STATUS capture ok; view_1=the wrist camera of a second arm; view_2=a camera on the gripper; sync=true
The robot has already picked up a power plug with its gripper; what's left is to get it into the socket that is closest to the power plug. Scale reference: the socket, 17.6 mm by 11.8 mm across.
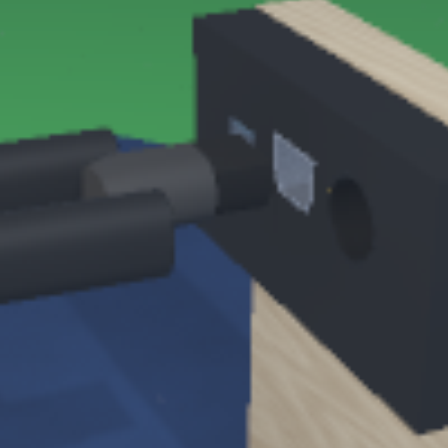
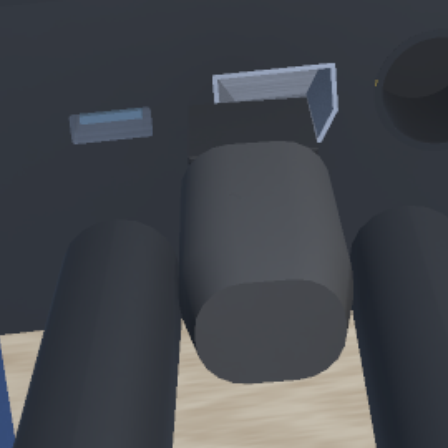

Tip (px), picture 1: (256, 171)
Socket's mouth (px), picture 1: (293, 174)
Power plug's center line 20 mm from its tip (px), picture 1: (173, 185)
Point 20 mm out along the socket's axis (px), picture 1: (211, 189)
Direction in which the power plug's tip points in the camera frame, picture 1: [0.94, -0.18, 0.28]
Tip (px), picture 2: (249, 135)
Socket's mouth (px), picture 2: (276, 108)
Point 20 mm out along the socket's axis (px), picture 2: (292, 186)
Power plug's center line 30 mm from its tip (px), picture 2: (265, 278)
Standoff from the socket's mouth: 6.7 mm
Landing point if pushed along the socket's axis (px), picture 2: (246, 111)
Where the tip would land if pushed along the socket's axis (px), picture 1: (283, 166)

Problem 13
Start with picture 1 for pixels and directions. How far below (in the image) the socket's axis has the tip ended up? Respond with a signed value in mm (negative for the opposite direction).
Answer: -2.1

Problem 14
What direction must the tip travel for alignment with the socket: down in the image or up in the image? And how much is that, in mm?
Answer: Down, 2.1 mm

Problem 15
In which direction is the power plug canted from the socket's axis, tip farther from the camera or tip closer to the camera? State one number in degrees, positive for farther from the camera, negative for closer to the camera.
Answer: -1

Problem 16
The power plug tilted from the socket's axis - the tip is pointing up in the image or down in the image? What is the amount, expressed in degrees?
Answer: Down, 1°

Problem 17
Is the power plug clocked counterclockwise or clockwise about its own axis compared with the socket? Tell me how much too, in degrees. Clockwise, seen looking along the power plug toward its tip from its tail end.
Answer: Clockwise, 2°

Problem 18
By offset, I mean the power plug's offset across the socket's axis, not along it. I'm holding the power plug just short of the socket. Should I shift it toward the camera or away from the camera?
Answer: I should shift it toward the camera.

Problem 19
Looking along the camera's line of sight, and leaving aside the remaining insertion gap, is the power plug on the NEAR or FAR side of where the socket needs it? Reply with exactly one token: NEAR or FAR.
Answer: FAR

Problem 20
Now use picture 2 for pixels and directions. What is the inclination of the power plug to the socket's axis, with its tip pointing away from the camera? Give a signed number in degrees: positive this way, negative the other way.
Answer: +1
